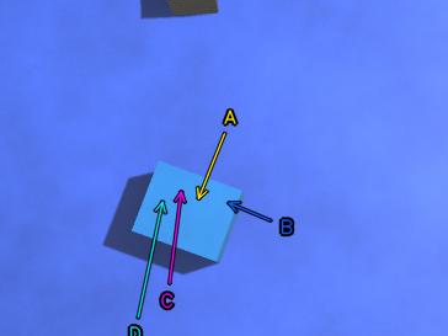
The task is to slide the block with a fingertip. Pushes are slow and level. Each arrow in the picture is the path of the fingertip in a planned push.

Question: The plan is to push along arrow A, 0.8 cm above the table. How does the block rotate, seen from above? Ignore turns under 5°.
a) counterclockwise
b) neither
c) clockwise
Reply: b
